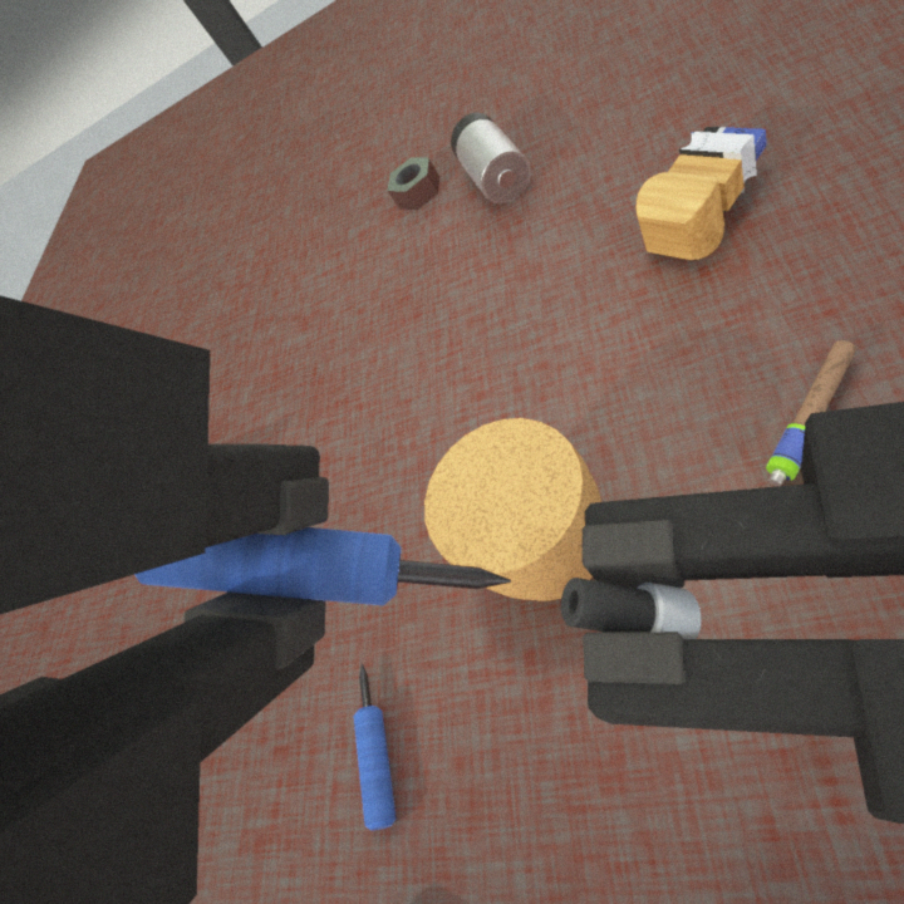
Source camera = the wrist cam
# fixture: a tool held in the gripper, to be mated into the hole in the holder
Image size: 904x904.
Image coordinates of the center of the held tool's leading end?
(510, 581)

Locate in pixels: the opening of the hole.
(570, 601)

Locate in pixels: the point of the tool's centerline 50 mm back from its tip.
(226, 555)

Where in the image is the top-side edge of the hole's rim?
(572, 589)

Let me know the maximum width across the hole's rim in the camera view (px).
24 px

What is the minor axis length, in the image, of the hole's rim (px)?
11 px

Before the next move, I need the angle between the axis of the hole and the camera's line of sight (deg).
63°

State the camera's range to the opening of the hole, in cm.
11.8 cm

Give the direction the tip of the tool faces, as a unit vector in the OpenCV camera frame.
[0.99, 0.10, 0.05]

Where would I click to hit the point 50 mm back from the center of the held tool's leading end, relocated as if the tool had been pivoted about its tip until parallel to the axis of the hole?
(218, 530)

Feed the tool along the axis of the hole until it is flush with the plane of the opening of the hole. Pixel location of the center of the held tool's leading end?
(574, 592)

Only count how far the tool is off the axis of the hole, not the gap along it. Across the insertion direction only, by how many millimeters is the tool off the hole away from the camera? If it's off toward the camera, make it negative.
-1 mm

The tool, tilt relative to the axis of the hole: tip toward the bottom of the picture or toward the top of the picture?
up

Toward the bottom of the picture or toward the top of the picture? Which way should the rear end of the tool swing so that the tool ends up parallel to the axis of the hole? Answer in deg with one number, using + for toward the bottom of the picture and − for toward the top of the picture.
-4

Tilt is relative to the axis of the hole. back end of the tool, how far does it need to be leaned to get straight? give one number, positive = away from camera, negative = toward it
-12°

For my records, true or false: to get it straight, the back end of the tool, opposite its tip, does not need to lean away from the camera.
True

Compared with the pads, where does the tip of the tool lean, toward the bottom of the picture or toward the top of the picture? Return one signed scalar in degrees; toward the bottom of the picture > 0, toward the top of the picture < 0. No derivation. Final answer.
4
